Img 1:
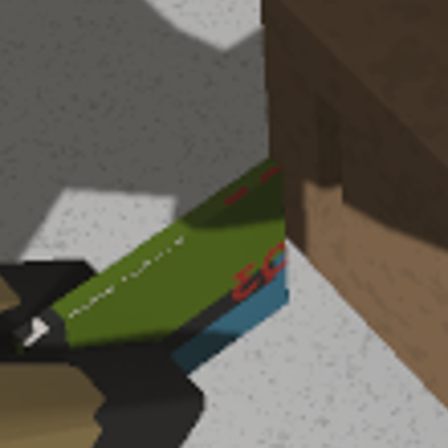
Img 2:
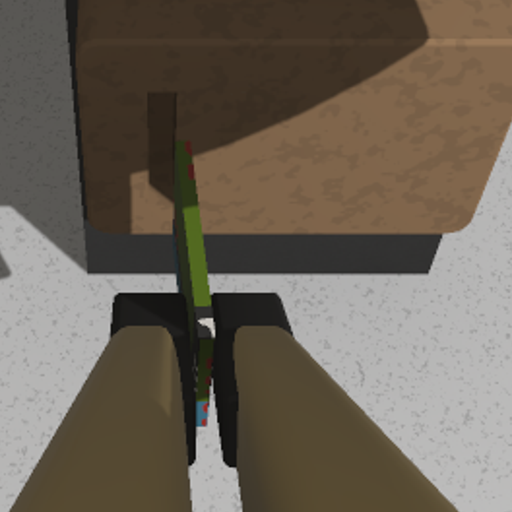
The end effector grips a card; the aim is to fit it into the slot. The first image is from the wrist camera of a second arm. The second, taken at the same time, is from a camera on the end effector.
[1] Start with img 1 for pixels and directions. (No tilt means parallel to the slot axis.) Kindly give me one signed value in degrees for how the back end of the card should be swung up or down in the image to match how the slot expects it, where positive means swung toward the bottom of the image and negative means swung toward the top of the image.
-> -3°
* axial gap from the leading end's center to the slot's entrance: 8.6 mm
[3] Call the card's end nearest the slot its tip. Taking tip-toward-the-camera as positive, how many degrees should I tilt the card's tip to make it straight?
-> 3 degrees
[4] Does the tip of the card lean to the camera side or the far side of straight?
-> It leans to the far side, by 3°.
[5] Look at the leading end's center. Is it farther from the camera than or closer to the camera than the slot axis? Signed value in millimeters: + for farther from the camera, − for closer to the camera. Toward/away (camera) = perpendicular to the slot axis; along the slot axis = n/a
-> -1.9
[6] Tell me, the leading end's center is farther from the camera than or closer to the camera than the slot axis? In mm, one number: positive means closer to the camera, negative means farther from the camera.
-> 1.9
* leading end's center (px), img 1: (280, 231)
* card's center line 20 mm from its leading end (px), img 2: (194, 308)
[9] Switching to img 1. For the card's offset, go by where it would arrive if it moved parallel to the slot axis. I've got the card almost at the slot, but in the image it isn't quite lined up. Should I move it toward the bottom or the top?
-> top
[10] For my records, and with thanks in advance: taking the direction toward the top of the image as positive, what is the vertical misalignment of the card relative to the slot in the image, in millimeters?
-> -2.1 mm
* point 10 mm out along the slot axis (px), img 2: (162, 203)
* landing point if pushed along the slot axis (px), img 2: (179, 149)
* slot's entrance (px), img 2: (161, 152)
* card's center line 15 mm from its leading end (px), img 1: (167, 311)
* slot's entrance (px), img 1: (330, 177)
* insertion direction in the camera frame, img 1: [0.74, -0.48, 0.48]
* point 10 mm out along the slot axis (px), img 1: (253, 224)
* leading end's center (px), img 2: (180, 193)
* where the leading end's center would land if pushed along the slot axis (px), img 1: (345, 191)
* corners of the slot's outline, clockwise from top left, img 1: (315, 89), (340, 114), (344, 260), (321, 236)
